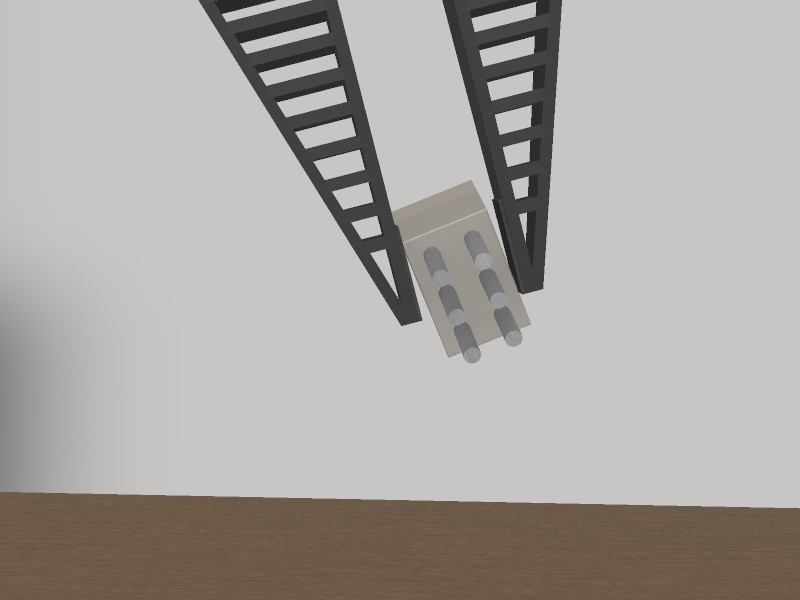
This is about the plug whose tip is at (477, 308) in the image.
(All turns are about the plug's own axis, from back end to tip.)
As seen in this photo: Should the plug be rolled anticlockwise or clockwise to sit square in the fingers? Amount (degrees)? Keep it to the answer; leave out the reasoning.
Clockwise, 8°
